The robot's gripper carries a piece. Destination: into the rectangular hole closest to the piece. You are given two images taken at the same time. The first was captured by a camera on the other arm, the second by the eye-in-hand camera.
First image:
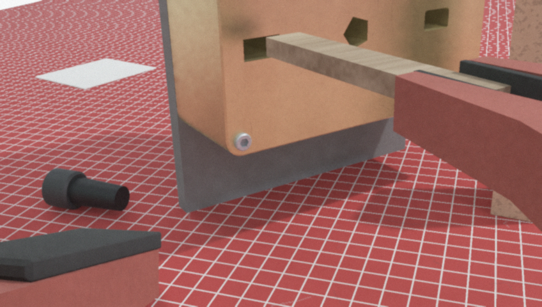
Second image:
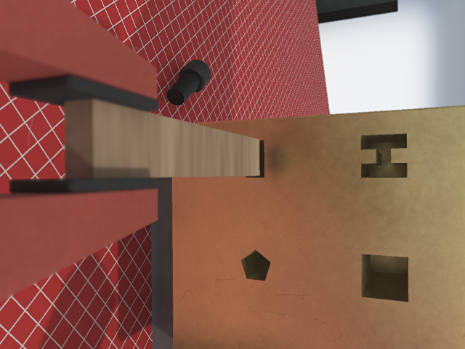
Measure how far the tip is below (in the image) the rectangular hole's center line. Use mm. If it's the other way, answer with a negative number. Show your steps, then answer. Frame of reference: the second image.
Tip at (251, 157), rectangular hole at (254, 159)
Gap along the axis ≈ 12.8 mm
Pushed straight in, it lands at (263, 158)
Its miss has a component of 1.0 px up in the image
Scale that way ≈ 2.76 px/mm
Offset = 1.0 / 2.76 = 0.4 mm
Answer: -0.4
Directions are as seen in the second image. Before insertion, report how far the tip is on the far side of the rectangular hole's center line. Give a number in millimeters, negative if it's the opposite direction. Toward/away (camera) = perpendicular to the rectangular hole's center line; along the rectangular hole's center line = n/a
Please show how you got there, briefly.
The second image: tip at (251, 157), rectangular hole at (254, 159)
The first image: tip at (283, 44), rectangular hole at (261, 48)
Let g be the gap along the axis, d the offset away from the second image's camera, and s the offset downward in the second image
s ≈ -0.4 mm
In the second image it looks 1.2 mm out along the axis: 0.34 g + 0.94 d = 1.2
In the first image it looks 5.7 mm out along the axis: 0.54 g + 0.25 d + 0.81 s = 5.7
Solving: g = 12.7 mm, d = -3.3 mm
Answer: -3.3
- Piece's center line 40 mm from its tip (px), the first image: (368, 69)
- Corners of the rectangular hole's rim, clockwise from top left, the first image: (242, 39), (279, 34), (280, 56), (244, 62)
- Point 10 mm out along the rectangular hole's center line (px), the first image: (278, 53)
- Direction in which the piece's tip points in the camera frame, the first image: [-0.52, -0.30, 0.80]
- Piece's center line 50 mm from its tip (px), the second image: (172, 149)
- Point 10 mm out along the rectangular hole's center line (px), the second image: (244, 158)
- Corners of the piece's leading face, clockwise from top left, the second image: (243, 140), (259, 139), (259, 175), (243, 175)
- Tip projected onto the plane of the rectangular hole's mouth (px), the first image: (261, 37)
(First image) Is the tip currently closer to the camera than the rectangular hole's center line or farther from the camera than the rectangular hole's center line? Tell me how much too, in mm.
Closer, 1.3 mm
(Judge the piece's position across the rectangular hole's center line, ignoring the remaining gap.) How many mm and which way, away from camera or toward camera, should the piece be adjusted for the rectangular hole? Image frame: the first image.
1.3 mm away from the camera.
